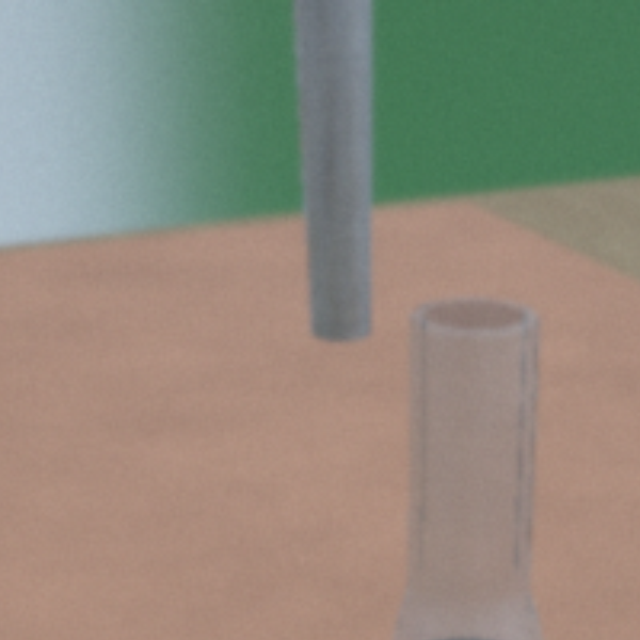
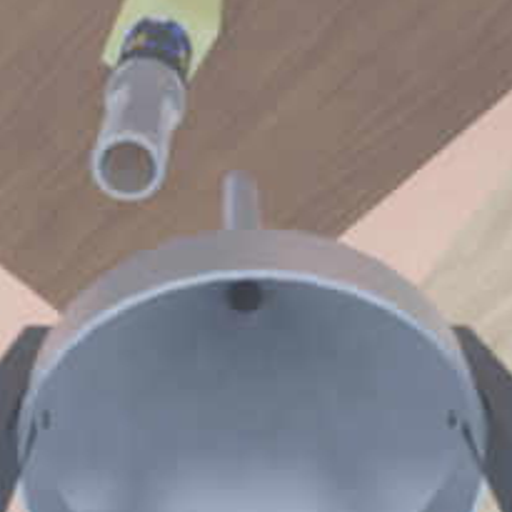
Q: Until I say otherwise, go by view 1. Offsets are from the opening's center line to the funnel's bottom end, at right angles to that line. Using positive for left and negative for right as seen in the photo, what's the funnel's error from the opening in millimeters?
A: +14 mm
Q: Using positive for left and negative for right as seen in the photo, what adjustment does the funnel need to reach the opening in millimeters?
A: -14 mm
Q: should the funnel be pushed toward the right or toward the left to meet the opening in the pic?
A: toward the right
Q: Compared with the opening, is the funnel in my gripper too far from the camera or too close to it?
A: It's too close to the camera.
